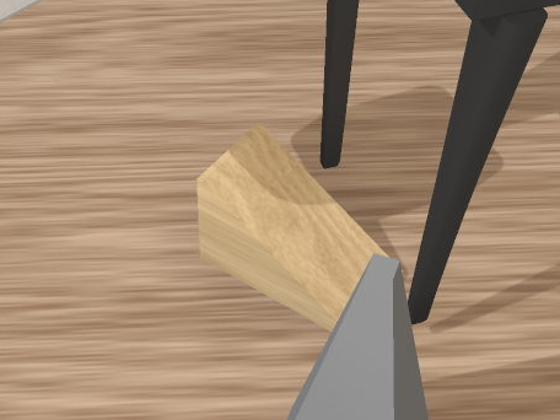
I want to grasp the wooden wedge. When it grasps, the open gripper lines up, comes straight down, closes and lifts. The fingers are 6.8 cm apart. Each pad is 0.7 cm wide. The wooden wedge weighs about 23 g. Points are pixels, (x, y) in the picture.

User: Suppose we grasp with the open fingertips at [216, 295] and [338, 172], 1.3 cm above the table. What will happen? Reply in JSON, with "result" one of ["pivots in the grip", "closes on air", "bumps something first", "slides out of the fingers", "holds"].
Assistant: {"result": "holds"}
